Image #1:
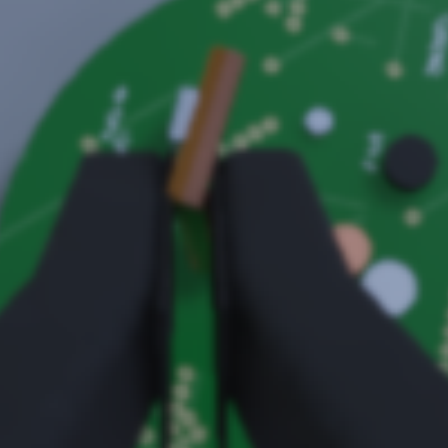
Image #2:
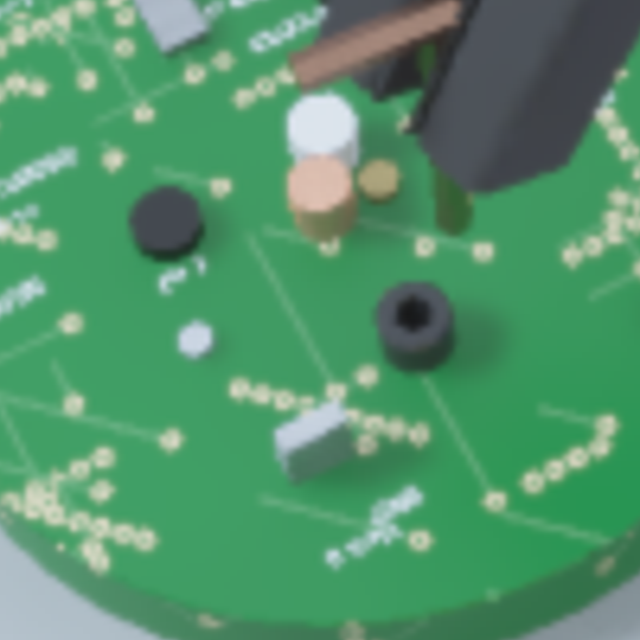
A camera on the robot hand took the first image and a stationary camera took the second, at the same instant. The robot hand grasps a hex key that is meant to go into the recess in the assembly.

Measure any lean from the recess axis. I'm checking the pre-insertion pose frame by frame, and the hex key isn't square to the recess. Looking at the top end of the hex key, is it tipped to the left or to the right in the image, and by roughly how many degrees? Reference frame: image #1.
To the left, about 2°
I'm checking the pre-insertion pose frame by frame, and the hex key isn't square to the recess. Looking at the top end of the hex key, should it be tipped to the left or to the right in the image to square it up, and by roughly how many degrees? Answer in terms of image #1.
To the right, about 2°
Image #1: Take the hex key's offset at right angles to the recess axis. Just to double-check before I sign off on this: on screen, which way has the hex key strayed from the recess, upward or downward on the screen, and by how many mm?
Downward, 5.5 mm
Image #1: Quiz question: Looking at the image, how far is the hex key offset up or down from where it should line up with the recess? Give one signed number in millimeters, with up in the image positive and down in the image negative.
-5.5 mm
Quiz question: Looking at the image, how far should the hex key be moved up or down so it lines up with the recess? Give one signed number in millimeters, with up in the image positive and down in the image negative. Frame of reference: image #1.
+5.5 mm
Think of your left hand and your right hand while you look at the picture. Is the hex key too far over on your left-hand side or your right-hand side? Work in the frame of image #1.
It's too far over on the left-hand side.
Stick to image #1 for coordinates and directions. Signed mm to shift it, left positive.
-0.8 mm
